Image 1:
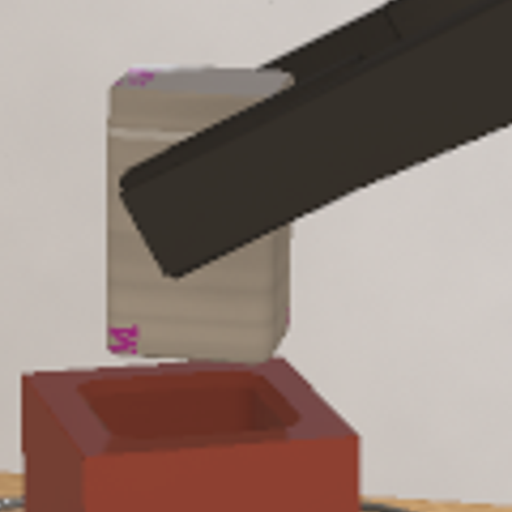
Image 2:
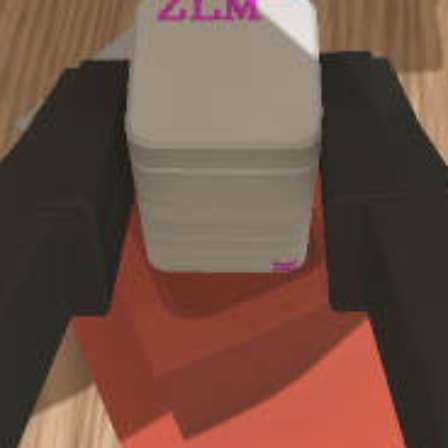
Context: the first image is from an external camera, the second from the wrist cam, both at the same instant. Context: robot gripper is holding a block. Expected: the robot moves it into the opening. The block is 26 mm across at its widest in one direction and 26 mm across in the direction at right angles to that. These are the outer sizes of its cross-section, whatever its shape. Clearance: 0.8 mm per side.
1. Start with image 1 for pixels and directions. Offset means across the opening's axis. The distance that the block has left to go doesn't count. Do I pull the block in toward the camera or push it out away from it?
Pull it in toward the camera, 1.2 mm.
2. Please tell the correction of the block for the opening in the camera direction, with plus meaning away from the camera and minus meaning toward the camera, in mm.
-1.2 mm
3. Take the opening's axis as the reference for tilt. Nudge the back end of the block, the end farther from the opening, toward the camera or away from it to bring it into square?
Toward the camera
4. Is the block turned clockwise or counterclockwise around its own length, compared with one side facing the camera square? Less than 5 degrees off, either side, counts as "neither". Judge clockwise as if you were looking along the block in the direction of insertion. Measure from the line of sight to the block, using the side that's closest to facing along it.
clockwise
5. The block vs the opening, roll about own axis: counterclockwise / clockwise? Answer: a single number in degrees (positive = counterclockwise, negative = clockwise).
-24
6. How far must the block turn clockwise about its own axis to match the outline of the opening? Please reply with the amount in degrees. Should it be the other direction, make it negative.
-24
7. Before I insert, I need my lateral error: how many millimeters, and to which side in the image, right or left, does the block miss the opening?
1.7 mm, right
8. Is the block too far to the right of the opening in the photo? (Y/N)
Y
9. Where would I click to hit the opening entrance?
(187, 403)
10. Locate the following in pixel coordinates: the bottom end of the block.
(198, 342)
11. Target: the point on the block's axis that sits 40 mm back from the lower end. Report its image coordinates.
(202, 89)
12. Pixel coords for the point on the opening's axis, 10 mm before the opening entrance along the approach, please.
(187, 342)
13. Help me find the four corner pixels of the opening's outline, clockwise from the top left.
(82, 383), (248, 372), (295, 423), (123, 436)
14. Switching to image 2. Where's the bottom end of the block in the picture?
(226, 204)
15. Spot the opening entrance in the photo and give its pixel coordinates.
(222, 222)
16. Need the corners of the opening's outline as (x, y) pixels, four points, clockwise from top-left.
(124, 189), (260, 134), (327, 253), (181, 316)
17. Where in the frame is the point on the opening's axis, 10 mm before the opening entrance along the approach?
(218, 195)
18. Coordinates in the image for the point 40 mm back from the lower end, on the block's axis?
(224, 70)
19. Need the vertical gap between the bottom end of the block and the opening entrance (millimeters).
9.8 mm
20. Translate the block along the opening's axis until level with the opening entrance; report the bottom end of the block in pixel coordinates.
(230, 229)
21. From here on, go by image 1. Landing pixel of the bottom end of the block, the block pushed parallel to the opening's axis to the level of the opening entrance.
(198, 401)
